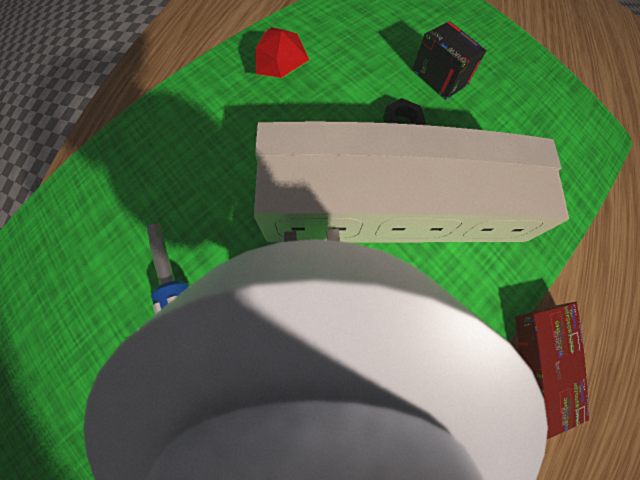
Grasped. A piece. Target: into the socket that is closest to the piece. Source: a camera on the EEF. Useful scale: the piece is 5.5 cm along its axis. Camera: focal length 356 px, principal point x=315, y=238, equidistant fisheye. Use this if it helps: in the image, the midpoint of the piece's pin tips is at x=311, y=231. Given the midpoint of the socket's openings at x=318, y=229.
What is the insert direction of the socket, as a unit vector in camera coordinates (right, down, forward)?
[0.00, -0.96, 0.27]
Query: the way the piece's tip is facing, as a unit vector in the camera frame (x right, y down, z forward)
[-0.06, -0.88, 0.48]
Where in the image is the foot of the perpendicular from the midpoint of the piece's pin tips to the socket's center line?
x=318, y=234
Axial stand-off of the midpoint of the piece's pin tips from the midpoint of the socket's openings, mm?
3.0 mm
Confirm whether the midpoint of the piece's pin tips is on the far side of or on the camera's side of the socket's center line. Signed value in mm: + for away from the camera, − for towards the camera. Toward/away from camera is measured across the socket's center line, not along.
-5.2
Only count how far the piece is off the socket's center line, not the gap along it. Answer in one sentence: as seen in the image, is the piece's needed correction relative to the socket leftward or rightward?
Its needed correction is rightward.
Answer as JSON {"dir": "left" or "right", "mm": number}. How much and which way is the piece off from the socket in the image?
{"dir": "left", "mm": 3.9}
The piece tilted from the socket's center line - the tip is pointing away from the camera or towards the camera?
Away
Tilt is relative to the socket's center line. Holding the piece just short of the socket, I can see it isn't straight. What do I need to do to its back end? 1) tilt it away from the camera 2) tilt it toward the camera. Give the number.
1
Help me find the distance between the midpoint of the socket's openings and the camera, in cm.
19.0 cm
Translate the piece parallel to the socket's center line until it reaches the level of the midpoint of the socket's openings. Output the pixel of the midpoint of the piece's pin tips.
x=311, y=226
